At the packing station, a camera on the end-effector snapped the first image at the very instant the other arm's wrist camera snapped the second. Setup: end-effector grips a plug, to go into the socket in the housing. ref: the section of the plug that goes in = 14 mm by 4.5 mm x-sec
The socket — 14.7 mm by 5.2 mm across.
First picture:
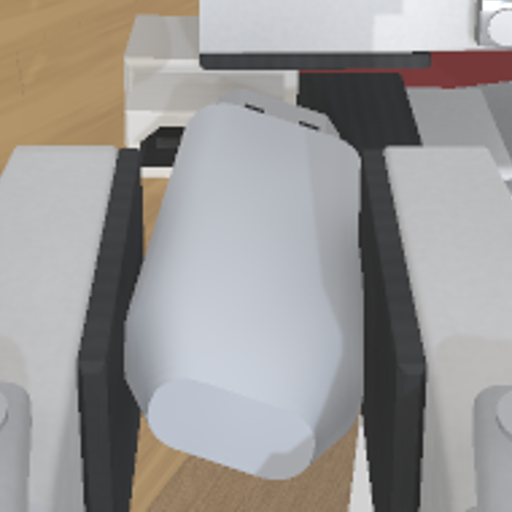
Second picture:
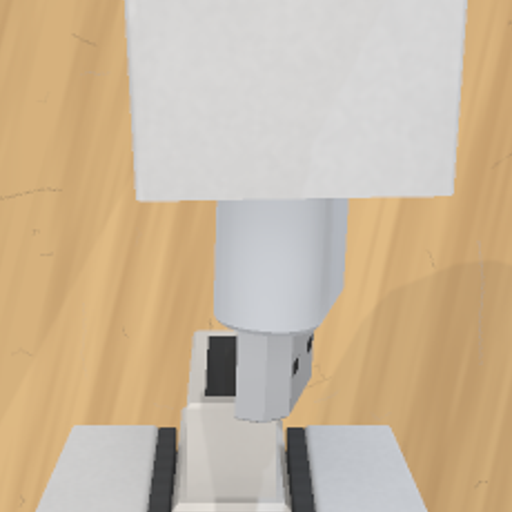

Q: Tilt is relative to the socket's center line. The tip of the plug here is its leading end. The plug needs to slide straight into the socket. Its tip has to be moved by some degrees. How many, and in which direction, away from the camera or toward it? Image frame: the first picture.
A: 2 degrees, toward the camera.

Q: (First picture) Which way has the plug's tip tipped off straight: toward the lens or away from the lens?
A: Away from the lens, by 2°.

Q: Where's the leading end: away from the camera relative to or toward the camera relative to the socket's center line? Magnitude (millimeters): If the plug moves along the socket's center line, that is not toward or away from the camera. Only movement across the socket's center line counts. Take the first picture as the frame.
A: toward, 5 mm

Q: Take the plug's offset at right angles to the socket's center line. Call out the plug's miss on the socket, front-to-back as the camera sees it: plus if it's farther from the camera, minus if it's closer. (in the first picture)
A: -5 mm

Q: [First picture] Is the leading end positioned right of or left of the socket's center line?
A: right

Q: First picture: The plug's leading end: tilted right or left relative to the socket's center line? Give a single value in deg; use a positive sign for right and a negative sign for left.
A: 4

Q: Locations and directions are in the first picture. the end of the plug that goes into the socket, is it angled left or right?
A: right

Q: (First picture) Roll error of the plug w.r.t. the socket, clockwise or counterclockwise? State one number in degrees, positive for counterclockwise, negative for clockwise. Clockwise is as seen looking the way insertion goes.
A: -16

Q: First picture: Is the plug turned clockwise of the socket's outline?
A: Yes.

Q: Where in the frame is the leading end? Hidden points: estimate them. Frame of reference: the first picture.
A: (278, 118)

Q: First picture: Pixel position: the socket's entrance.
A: (204, 147)

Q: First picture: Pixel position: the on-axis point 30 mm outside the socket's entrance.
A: (180, 322)

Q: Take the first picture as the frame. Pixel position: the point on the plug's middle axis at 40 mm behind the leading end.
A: (242, 352)

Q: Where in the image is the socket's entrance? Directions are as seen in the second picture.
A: (231, 364)

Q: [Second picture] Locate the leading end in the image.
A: (277, 394)

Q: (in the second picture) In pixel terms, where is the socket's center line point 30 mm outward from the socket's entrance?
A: (231, 76)

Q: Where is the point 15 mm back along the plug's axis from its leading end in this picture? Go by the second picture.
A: (284, 242)

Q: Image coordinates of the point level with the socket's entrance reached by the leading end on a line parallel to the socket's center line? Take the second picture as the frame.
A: (277, 401)

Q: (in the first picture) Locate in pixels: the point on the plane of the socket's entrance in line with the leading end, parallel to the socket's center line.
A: (278, 114)
